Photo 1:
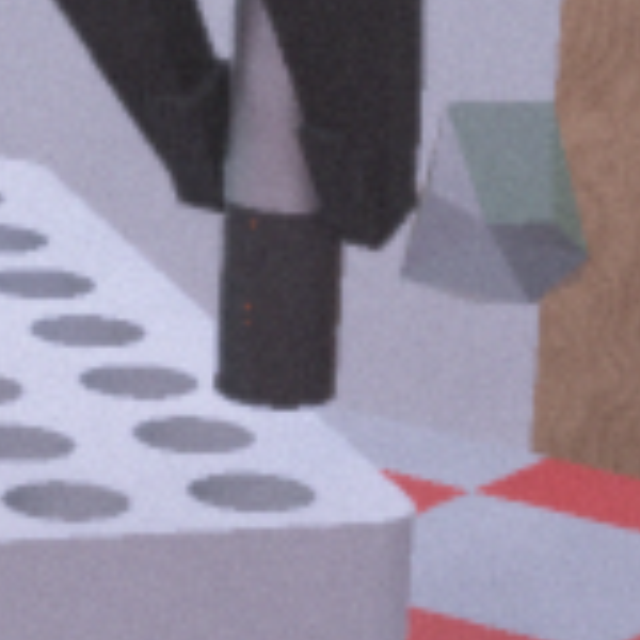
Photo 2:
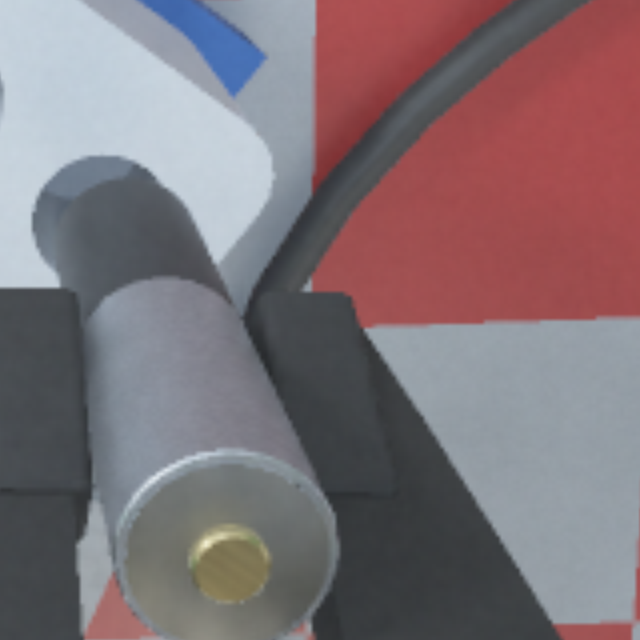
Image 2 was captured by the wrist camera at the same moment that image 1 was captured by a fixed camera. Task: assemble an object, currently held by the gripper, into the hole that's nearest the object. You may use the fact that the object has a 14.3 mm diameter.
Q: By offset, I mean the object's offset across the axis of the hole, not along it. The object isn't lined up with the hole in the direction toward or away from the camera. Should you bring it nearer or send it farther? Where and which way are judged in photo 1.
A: Nearer
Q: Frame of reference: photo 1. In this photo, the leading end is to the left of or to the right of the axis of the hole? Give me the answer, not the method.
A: right
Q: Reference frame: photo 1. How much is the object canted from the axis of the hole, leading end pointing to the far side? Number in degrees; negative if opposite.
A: 0.2
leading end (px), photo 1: [274, 393]
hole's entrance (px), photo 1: [251, 492]
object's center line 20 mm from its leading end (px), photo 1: [283, 229]
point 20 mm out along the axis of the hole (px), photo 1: [261, 328]
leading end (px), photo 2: [125, 244]
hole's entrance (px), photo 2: [102, 222]
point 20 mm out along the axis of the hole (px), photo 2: [126, 302]
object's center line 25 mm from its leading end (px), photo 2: [165, 366]
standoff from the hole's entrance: 12 mm
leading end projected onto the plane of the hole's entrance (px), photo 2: [111, 202]
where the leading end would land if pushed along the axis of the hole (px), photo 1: [269, 489]
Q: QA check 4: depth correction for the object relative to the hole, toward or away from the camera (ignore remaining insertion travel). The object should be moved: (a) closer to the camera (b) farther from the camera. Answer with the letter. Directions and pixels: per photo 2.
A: b
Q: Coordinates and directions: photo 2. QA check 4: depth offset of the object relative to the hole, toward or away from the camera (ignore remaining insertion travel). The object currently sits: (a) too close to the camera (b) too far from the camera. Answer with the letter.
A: a
